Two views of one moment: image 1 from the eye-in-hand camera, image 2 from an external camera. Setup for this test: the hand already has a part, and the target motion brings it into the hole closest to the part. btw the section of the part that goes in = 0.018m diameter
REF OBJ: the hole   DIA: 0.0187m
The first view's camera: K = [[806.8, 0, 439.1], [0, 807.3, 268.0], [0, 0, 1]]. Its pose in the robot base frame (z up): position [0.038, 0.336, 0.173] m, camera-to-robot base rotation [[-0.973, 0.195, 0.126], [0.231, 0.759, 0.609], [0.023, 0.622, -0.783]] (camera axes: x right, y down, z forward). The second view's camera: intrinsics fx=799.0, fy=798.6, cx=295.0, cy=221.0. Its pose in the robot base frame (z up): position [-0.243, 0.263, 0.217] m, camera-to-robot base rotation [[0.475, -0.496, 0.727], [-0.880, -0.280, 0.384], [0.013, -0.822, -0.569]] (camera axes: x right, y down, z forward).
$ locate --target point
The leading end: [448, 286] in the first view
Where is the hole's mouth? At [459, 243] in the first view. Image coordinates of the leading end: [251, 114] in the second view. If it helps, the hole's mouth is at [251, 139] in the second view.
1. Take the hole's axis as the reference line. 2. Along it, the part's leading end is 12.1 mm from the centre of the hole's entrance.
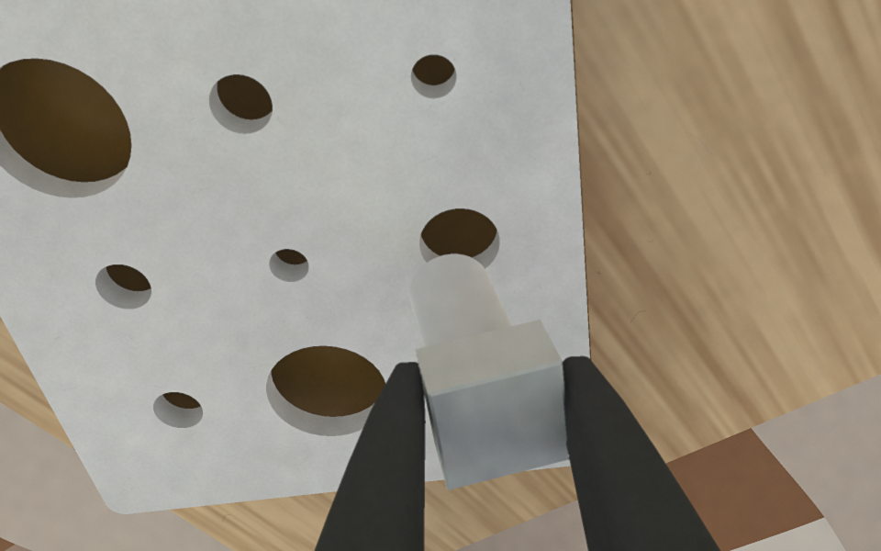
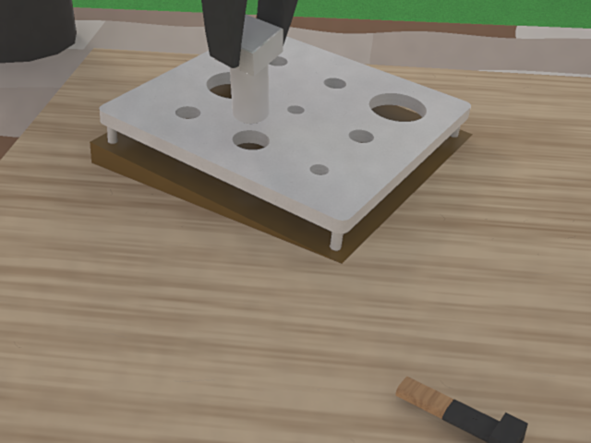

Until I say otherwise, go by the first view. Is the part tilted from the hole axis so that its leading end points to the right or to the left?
left
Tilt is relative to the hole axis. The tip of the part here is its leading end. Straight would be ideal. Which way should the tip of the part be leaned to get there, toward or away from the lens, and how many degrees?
Toward the lens, 3°
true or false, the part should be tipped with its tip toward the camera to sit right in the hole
true
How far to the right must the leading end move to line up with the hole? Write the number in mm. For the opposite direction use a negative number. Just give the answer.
3.0
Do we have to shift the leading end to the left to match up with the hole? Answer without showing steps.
no
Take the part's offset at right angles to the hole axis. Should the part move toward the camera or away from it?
toward
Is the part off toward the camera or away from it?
away
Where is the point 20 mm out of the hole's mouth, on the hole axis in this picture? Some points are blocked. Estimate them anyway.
[462, 293]
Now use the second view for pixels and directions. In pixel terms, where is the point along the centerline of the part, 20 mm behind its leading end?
[249, 81]
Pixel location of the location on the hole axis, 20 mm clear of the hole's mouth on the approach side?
[253, 104]
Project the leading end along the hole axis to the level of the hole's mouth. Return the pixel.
[249, 135]
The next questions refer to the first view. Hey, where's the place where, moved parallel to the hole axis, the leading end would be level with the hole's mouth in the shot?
[447, 256]
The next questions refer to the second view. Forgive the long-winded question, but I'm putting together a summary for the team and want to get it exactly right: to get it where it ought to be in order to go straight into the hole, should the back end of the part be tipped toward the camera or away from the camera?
Away
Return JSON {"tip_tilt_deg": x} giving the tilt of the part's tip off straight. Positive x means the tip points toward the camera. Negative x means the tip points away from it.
{"tip_tilt_deg": -10}
